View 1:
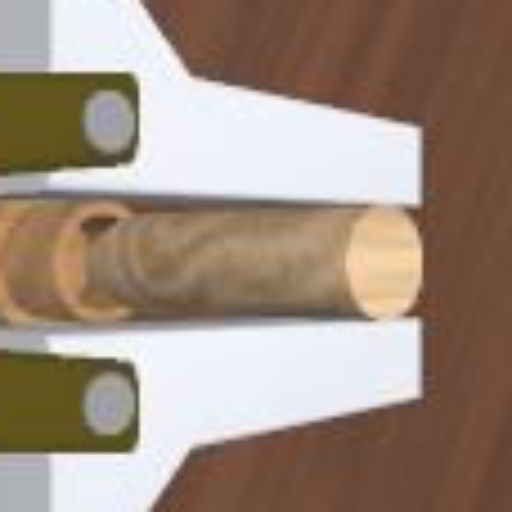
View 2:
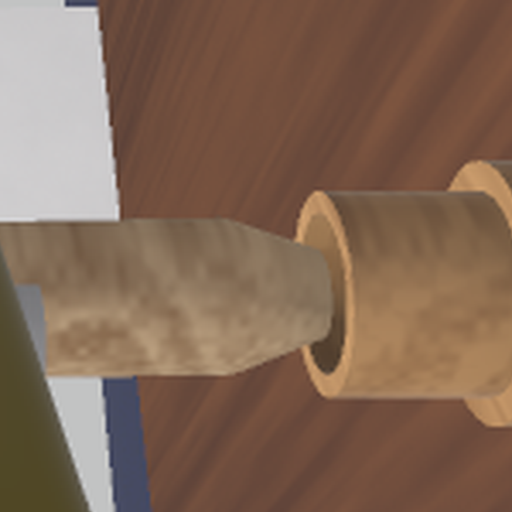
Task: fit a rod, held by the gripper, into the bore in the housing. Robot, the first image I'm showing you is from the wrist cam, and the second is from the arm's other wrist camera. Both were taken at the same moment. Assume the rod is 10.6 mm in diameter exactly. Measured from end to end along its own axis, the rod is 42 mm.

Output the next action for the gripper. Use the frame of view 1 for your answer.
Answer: It's lined up and straight, so push it straight in.
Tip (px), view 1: [105, 262]
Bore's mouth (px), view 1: [104, 262]
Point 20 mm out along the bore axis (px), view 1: [221, 266]
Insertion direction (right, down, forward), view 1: [-0.74, -0.02, 0.67]
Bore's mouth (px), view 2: [322, 293]
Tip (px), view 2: [319, 293]
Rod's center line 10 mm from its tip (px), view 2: [172, 296]
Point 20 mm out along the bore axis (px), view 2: [29, 294]
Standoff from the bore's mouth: 0.2 mm
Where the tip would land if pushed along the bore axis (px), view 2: [322, 293]
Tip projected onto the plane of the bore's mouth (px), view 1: [104, 262]
